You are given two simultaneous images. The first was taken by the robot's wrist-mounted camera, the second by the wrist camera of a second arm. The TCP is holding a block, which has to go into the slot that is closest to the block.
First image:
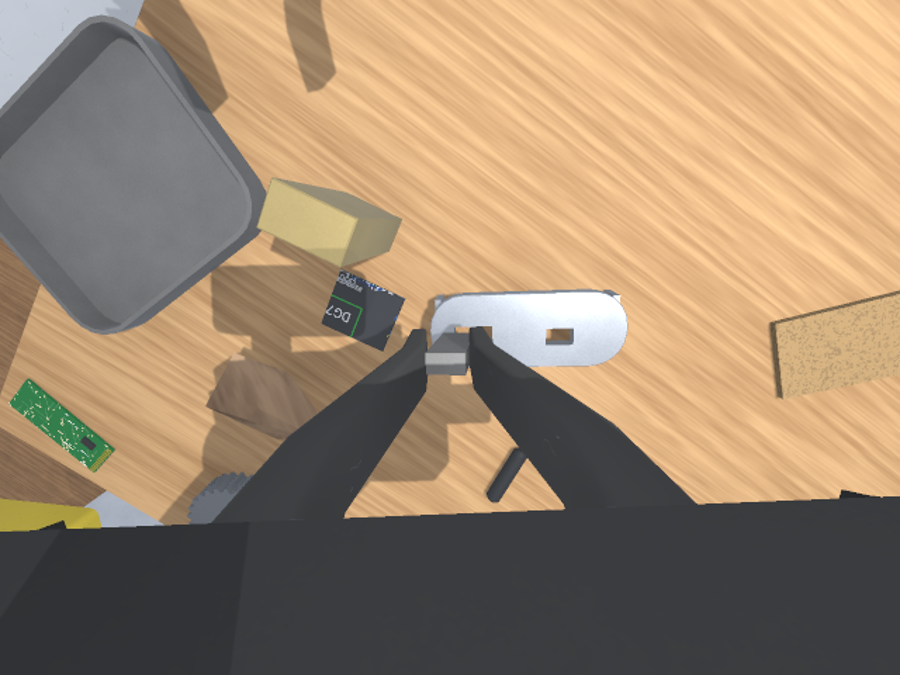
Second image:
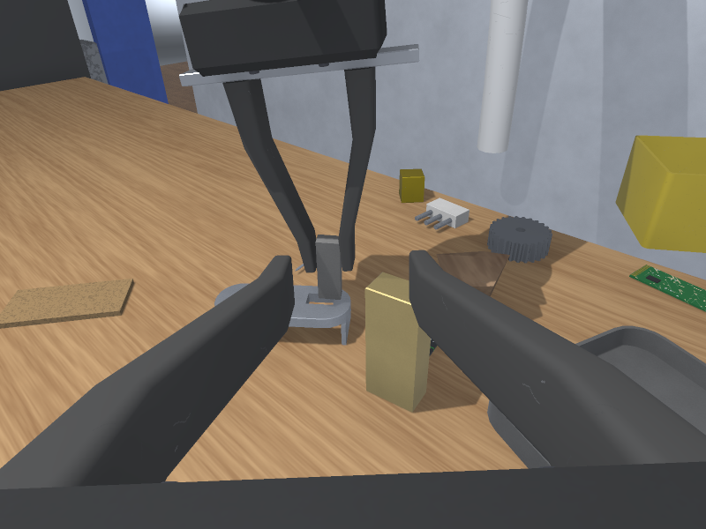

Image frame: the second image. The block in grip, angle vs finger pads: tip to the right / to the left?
Left

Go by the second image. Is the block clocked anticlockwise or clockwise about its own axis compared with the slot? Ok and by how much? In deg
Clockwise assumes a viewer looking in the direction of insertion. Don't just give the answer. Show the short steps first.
Across its tip, its midline runs from (319, 294) to (341, 296)
Matched to the slot, that would run from (319, 294) to (341, 295)
So it's rolled about 1° clockwise
So: Clockwise, 1°

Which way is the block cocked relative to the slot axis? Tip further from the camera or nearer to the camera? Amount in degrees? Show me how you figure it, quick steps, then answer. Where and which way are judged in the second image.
Tip at (330, 295)
30 mm back along its center line: (329, 260)
If it were straight, that would be at (328, 257)
The difference has a component of 2.9 px nearer to the camera
At about 0.83 px/mm, that's 2.9 / 0.83 = 3.5 mm
Its tail end leans asin(3.5 / 30) = 7° that way, so its tip points further from the camera
So: Further, 7°

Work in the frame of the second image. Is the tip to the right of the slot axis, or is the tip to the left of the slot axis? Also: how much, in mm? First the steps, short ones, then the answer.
Tip at (330, 295), slot at (320, 298)
Gap along the axis ≈ 3.4 mm
Pushed straight in, it lands at (330, 299)
Its miss has a component of 10.1 px to the right
Scale that way ≈ 1.47 px/mm
Offset = 10.1 / 1.47 = 6.9 mm
So: Right, 6.9 mm

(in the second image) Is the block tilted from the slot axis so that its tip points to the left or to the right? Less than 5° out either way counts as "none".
none
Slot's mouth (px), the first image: (473, 338)
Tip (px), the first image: (458, 341)
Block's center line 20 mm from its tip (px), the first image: (454, 349)
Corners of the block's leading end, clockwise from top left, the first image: (443, 332), (474, 332), (474, 349), (443, 349)
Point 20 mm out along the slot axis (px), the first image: (472, 351)
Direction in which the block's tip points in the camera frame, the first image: [0.13, -0.17, 0.98]
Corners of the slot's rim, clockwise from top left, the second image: (308, 293), (335, 294), (332, 304), (305, 303)
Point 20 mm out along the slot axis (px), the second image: (318, 274)
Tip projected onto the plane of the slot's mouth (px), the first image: (459, 339)
